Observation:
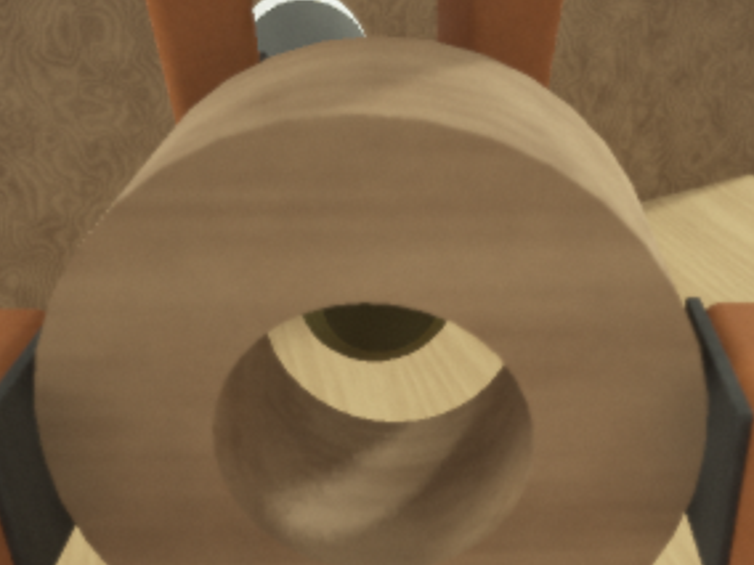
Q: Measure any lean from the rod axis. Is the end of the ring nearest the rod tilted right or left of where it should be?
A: right
